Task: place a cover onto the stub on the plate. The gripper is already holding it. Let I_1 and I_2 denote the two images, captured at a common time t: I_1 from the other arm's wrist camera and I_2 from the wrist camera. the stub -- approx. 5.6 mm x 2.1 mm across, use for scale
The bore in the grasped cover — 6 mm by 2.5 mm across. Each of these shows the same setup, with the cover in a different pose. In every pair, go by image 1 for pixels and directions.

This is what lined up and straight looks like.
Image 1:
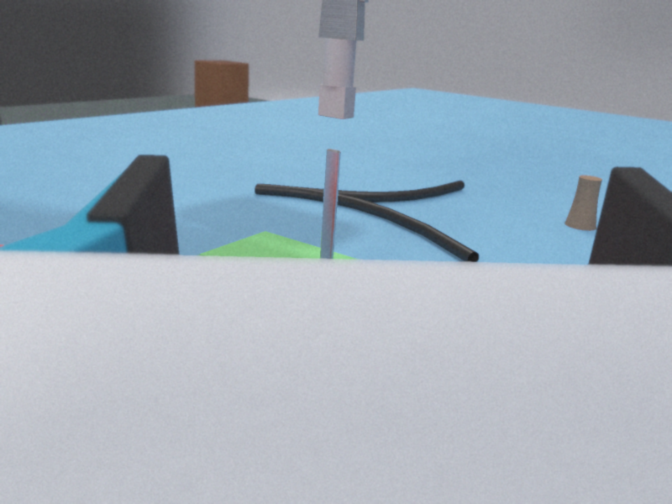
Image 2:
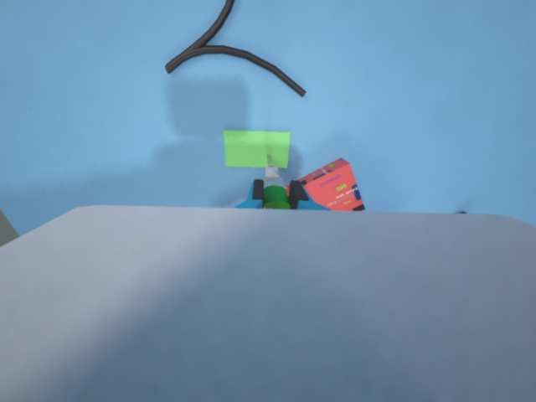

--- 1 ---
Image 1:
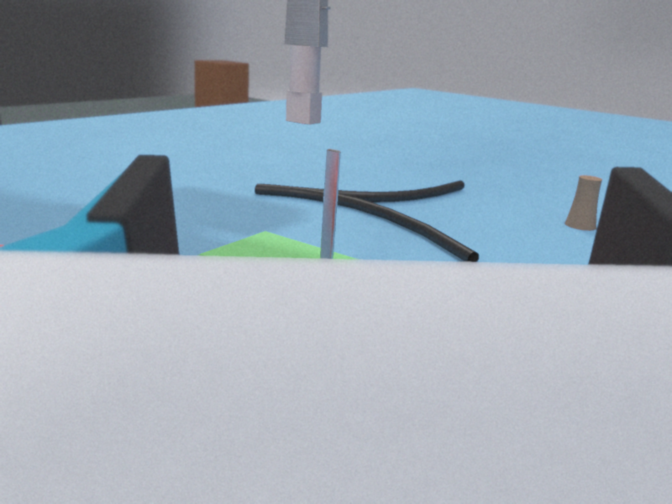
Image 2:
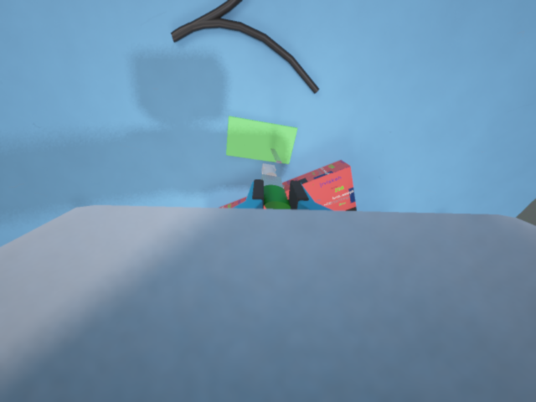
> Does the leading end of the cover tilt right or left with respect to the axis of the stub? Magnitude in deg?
1 degree right
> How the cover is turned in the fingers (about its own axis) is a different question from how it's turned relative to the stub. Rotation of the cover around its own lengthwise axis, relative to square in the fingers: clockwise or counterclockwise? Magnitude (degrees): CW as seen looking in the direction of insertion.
9 degrees clockwise
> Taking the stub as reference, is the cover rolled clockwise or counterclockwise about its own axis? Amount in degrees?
2 degrees clockwise
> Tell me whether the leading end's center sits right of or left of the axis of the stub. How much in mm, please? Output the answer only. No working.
11 mm left
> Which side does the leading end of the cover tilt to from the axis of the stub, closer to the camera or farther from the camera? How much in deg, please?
1 degree closer
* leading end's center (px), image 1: (303, 122)
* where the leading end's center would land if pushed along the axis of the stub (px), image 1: (302, 146)

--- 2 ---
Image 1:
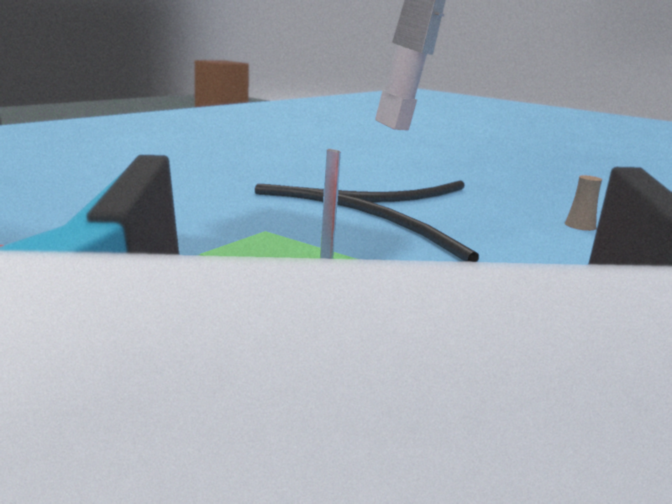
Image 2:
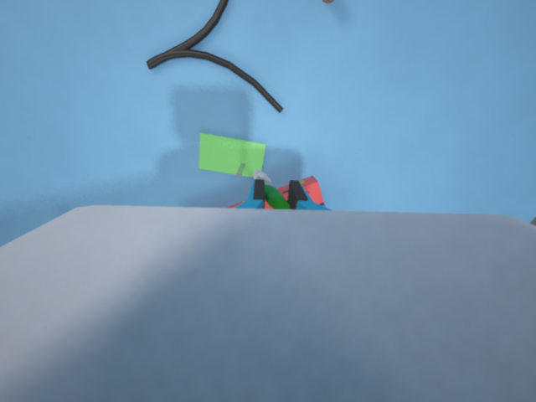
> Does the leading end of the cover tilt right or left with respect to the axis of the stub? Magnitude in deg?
9 degrees left
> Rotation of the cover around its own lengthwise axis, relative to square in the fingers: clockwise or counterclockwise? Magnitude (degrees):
28 degrees clockwise
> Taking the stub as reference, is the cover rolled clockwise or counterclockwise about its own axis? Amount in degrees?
20 degrees clockwise
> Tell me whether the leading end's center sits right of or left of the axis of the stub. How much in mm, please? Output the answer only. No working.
19 mm right
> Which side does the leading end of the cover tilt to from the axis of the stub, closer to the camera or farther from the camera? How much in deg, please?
3 degrees farther
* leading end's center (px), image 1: (391, 125)
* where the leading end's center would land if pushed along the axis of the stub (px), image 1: (388, 156)

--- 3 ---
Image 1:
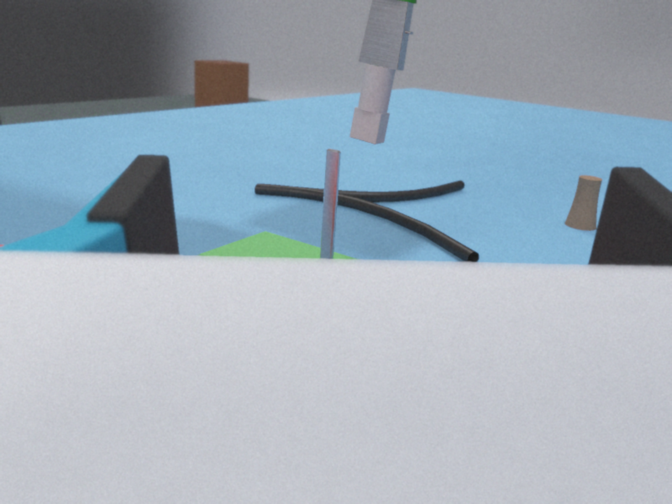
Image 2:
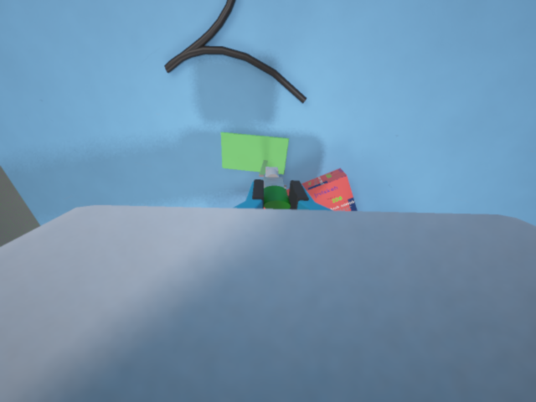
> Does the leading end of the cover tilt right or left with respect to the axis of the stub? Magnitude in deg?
6 degrees left
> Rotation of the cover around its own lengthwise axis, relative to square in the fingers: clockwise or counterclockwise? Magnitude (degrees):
0 degrees
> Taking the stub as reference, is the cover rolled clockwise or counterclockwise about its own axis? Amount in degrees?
3 degrees counterclockwise
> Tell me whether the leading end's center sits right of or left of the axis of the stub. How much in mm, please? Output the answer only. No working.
11 mm right
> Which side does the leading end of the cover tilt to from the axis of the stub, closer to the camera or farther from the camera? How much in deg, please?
0 degrees
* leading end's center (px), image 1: (366, 140)
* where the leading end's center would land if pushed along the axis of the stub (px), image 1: (365, 151)

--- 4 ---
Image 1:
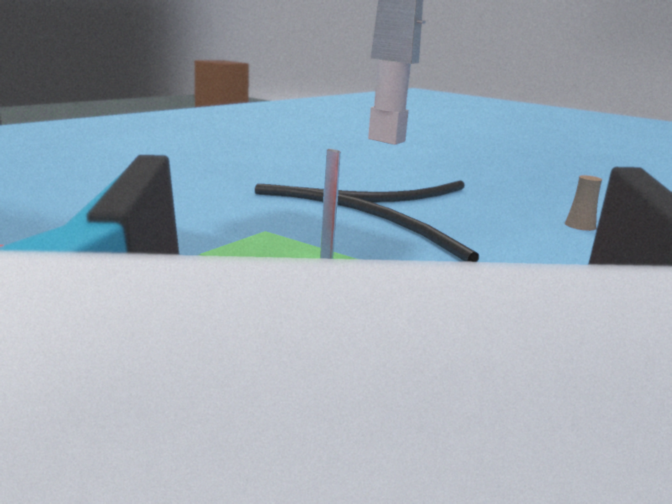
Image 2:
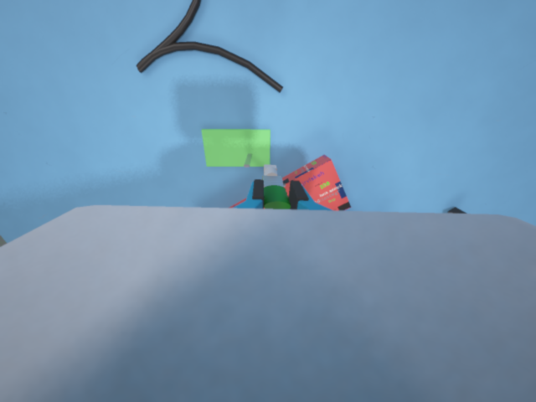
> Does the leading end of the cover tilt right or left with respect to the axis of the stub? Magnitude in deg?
0 degrees
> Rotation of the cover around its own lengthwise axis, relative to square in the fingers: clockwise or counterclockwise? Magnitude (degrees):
0 degrees
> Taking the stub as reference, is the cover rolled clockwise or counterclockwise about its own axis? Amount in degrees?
1 degree clockwise
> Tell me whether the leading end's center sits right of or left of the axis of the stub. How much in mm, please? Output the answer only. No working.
17 mm right
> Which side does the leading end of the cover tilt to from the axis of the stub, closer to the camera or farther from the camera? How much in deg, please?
2 degrees farther
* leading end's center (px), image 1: (386, 140)
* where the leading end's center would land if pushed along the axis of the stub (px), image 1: (384, 160)
